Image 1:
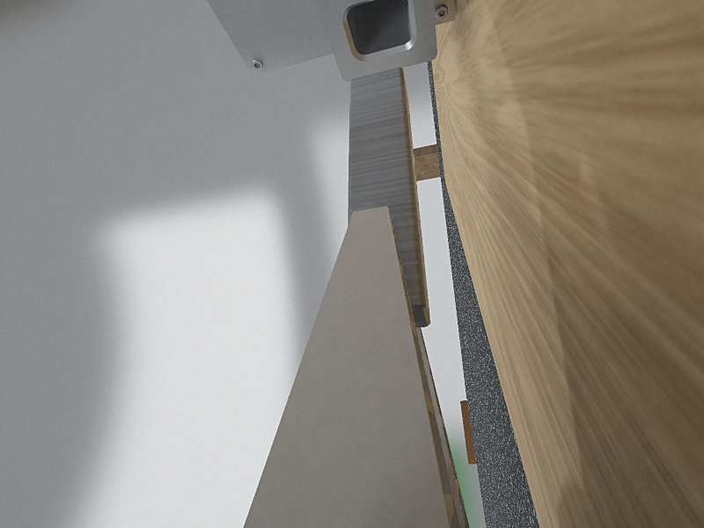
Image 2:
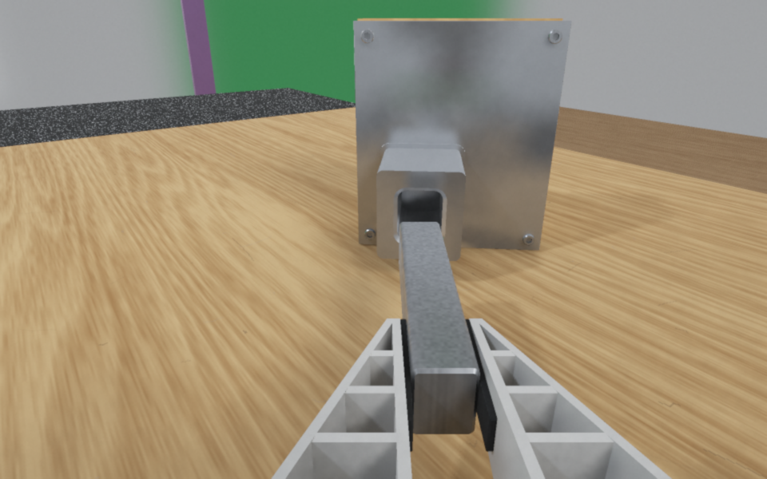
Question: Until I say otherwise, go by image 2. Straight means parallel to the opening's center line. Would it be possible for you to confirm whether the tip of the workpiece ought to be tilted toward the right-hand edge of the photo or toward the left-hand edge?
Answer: It ought to be tilted toward the right-hand edge.

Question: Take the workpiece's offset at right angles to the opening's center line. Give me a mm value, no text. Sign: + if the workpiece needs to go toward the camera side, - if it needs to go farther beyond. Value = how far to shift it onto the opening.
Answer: -1.6

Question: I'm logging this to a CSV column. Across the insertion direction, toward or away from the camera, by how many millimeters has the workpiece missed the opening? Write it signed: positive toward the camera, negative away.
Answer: 1.6

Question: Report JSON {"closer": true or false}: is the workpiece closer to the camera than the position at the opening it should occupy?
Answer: {"closer": true}
